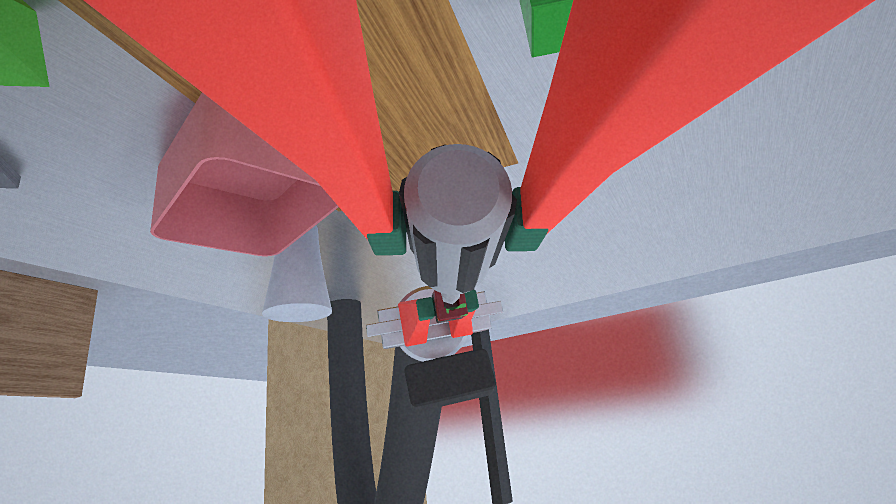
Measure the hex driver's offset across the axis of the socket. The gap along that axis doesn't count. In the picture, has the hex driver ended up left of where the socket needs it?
Yes

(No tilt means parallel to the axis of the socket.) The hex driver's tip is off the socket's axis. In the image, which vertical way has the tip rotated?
Down

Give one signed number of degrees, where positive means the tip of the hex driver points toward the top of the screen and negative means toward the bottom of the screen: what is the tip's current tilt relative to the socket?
-5

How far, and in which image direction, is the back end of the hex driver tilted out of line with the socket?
4° to the left
